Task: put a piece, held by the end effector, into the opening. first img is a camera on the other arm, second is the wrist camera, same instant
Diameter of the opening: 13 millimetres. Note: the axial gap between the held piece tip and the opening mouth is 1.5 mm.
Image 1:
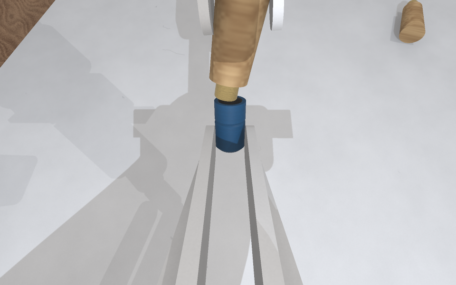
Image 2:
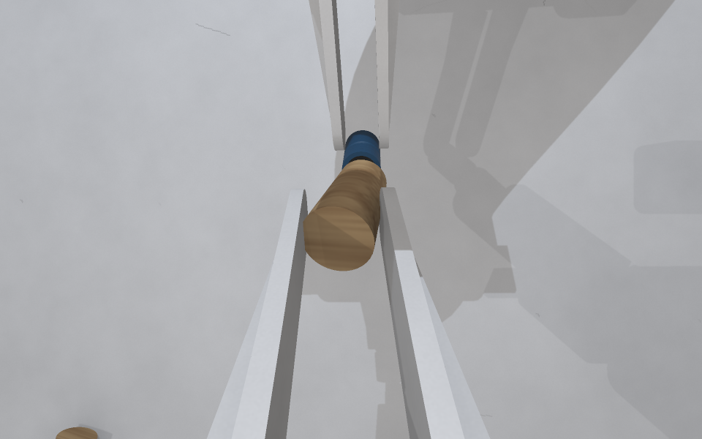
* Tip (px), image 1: (225, 97)
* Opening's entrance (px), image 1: (230, 100)
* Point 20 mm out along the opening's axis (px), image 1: (230, 62)
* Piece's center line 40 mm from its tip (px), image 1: (239, 17)
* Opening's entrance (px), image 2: (361, 169)
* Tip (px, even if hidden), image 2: (366, 173)
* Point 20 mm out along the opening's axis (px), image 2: (360, 190)
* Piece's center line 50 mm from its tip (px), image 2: (340, 232)
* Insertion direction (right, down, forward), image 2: [0.04, -0.53, 0.85]
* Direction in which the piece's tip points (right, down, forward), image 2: [0.21, -0.50, 0.84]
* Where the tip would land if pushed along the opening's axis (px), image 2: (366, 171)
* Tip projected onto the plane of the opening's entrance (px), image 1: (225, 99)
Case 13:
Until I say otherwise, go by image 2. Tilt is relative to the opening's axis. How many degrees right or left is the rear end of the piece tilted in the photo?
10° left.
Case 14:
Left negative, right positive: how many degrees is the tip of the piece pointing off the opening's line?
10°
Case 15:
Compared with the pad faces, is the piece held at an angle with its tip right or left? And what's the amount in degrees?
Right, 14°
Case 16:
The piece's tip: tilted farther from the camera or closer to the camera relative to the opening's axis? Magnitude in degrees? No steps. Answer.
Farther, 1°
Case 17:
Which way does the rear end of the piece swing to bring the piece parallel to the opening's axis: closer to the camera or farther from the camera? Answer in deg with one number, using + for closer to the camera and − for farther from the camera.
-1
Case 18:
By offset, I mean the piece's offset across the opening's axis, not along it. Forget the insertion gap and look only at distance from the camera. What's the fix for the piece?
Move it toward the camera.
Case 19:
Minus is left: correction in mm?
-2.5 mm
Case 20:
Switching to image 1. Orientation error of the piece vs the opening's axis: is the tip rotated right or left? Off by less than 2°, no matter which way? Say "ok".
Left
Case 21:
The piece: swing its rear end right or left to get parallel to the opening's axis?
Left
